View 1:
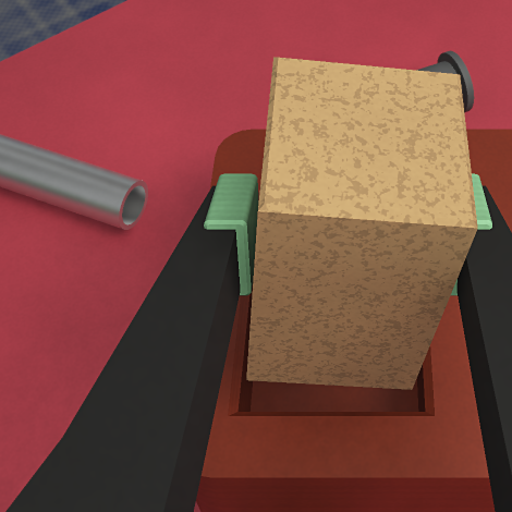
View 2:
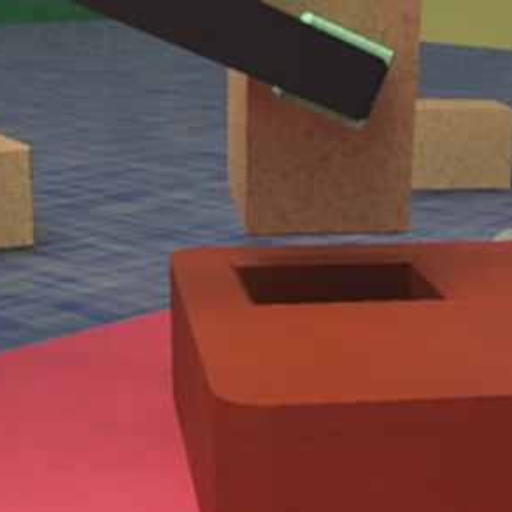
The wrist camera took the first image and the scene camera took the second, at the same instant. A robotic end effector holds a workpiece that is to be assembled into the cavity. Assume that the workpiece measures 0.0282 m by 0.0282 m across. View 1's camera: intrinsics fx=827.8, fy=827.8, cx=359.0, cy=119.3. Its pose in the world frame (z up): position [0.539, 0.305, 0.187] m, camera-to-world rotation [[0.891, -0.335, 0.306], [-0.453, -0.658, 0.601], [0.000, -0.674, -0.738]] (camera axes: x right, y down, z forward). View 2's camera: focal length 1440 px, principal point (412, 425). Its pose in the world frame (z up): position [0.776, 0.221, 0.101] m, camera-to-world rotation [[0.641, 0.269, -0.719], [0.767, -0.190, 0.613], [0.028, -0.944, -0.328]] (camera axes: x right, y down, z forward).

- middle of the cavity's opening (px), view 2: (339, 276)
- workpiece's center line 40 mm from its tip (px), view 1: (360, 176)
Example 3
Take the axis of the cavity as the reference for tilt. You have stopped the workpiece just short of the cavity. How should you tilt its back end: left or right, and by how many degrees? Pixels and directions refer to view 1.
Left, 7°
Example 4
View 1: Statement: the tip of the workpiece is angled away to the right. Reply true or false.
false
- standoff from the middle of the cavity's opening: 12.3 mm
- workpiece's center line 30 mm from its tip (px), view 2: (319, 41)
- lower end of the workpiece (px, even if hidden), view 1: (331, 312)
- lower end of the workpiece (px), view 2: (314, 210)
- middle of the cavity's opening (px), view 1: (333, 322)
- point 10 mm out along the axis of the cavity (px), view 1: (332, 296)
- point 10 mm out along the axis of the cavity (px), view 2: (340, 222)
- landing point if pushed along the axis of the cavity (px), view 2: (314, 277)
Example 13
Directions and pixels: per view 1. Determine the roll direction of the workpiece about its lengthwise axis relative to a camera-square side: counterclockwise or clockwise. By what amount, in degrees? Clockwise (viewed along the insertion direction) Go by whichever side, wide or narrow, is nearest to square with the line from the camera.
counterclockwise, 9°
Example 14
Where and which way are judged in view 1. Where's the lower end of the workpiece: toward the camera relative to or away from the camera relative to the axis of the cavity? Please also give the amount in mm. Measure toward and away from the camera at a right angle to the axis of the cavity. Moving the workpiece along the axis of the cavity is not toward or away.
toward, 4.7 mm
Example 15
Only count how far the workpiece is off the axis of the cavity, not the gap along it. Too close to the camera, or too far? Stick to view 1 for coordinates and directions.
Too close.
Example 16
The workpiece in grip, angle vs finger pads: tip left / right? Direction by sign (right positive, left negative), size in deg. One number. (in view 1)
-7
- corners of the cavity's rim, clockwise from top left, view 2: (235, 258), (410, 254), (453, 297), (257, 302)
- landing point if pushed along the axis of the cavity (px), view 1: (333, 344)
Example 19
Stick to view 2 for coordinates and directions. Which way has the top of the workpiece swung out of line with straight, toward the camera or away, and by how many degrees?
Toward the camera, 7°
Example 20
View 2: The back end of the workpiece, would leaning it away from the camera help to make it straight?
Yes
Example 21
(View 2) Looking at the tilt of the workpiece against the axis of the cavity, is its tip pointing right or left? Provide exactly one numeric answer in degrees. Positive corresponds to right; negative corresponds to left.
-1
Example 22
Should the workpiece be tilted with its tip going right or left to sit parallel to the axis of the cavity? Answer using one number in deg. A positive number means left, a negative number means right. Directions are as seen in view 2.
-1
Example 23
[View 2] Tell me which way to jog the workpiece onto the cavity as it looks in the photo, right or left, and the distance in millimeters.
Right, 4.6 millimeters
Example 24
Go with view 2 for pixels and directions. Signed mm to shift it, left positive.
-4.6 mm
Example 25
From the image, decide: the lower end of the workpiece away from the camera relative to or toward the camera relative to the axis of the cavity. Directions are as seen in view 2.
toward
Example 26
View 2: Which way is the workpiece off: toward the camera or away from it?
Toward the camera, 0.8 mm.
